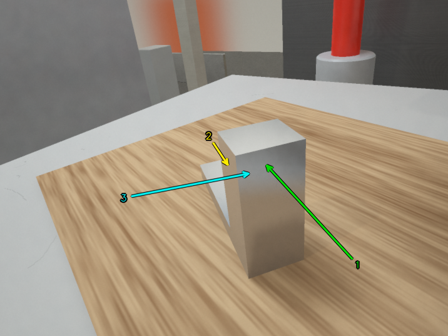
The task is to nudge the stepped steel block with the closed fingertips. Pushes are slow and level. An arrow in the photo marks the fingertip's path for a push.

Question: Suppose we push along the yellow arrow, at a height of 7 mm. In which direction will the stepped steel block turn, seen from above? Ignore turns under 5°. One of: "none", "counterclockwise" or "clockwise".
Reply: none
